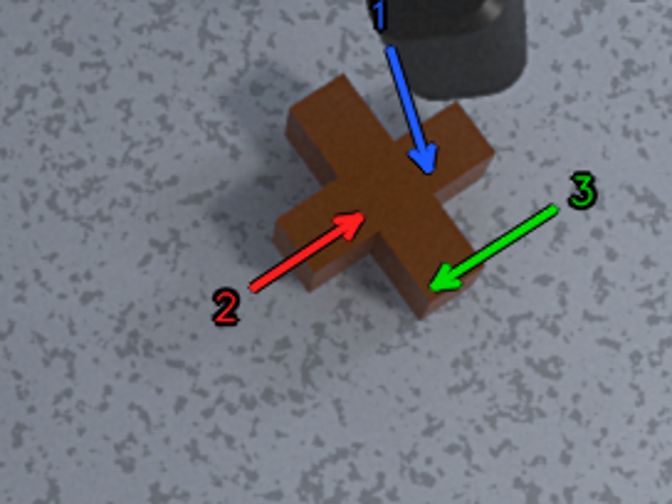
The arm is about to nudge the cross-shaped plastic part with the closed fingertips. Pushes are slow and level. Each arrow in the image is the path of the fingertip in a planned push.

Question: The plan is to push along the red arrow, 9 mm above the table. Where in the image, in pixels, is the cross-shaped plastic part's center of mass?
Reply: [381, 198]

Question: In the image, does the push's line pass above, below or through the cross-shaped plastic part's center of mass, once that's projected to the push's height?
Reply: Through it

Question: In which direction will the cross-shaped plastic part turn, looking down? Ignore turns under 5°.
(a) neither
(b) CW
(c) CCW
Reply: a
